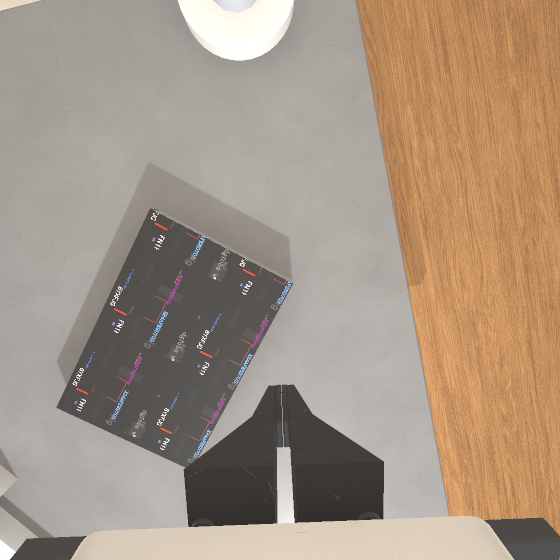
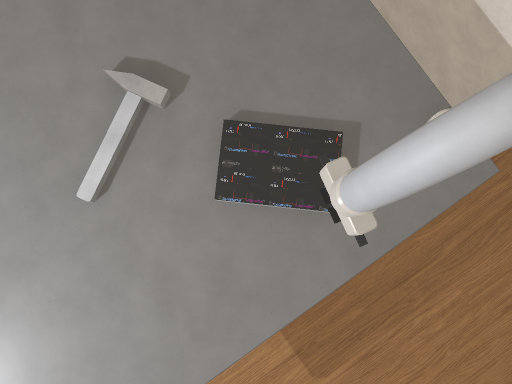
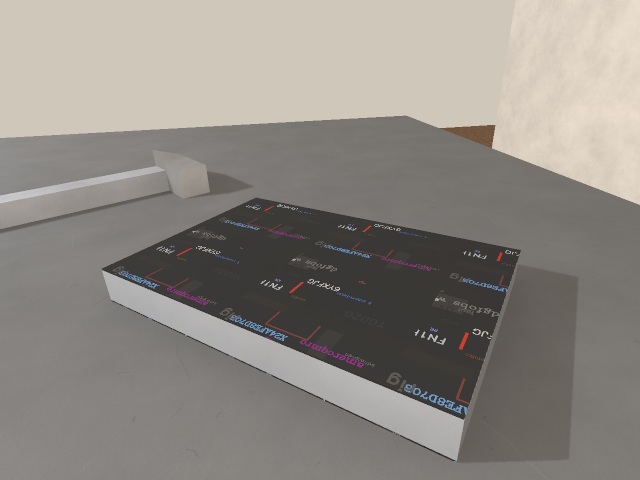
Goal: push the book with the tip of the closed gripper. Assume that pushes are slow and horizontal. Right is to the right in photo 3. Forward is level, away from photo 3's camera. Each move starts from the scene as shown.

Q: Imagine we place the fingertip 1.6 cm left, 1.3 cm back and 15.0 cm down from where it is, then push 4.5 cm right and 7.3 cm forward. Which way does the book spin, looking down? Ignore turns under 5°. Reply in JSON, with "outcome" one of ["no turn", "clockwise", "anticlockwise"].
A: {"outcome": "anticlockwise"}

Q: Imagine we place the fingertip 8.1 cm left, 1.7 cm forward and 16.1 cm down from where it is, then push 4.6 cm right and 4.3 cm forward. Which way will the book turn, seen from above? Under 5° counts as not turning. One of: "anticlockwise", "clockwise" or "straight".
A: anticlockwise

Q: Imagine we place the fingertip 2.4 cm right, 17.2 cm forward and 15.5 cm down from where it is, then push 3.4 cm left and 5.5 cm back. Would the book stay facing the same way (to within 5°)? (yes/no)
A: yes

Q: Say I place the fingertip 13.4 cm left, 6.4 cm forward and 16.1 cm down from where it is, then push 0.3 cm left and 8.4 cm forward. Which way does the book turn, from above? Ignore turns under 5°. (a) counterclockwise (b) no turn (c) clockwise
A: c

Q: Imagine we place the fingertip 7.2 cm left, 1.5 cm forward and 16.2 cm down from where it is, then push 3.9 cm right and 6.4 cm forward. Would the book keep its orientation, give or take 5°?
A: Yes.

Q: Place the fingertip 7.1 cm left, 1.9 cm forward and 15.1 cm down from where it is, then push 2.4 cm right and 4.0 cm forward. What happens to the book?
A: It slides along with almost no turn.

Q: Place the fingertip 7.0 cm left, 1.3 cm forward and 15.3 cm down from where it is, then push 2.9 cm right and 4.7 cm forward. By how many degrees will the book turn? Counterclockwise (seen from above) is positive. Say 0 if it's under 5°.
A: 0

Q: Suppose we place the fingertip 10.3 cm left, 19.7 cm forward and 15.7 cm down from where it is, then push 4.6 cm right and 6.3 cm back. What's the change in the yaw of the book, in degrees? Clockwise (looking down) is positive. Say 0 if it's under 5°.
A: 0

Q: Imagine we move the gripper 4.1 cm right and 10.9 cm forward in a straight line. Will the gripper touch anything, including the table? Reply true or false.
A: false

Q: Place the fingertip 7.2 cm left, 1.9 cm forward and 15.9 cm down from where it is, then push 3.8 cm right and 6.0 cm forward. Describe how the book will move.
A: It slides along with almost no turn.

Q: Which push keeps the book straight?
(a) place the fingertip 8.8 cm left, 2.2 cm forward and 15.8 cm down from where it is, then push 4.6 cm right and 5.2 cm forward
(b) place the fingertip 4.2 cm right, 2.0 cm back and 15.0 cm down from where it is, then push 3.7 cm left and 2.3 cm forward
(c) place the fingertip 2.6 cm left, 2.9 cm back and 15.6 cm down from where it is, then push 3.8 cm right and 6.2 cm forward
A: (a)

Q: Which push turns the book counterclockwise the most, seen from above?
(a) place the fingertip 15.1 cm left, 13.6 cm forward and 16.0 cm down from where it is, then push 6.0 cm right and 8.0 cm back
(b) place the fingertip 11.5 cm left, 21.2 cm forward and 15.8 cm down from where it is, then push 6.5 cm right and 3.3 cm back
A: (a)

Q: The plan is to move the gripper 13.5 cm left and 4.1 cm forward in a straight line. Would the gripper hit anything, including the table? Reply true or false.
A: false
